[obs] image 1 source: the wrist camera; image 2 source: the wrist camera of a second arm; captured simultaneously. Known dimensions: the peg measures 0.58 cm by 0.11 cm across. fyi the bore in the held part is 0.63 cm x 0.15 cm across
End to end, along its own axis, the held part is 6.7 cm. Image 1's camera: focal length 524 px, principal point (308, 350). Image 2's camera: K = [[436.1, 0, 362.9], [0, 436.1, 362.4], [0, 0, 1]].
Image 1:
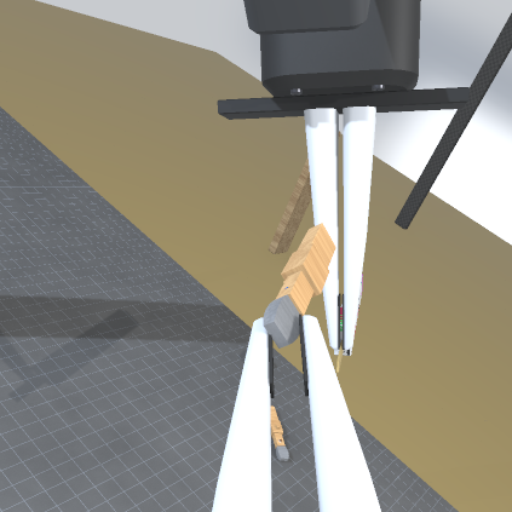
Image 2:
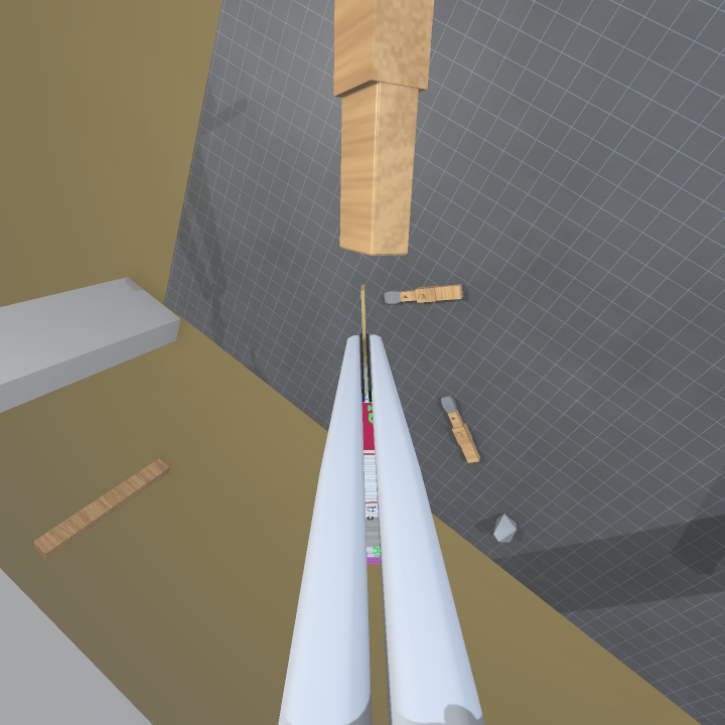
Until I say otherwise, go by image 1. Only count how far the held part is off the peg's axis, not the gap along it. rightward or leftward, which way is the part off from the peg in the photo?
leftward

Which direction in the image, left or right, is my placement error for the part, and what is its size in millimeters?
Left, 21.8 mm

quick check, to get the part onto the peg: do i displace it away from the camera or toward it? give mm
away from the camera, 64.3 mm

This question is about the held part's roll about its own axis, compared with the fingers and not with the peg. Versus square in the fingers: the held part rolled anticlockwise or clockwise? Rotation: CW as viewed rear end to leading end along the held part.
anticlockwise

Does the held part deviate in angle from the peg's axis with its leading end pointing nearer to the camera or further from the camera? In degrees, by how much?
10° nearer

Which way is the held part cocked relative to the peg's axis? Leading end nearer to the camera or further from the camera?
nearer

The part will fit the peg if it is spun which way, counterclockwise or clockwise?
clockwise

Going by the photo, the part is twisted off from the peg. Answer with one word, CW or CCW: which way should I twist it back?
CW
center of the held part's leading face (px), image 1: (322, 238)
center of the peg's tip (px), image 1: (337, 366)
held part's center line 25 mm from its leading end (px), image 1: (308, 267)
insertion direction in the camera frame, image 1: [0.15, -0.42, 0.90]
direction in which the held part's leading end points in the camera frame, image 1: [0.20, -0.56, 0.81]
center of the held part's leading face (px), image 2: (372, 251)
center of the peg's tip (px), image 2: (362, 287)
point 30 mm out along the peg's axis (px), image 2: (359, 188)
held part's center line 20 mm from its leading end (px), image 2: (378, 100)
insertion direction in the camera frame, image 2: [0.03, 0.86, 0.50]
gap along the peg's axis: 30.8 mm
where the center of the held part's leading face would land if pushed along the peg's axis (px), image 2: (375, 414)
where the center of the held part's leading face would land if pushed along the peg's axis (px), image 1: (331, 222)
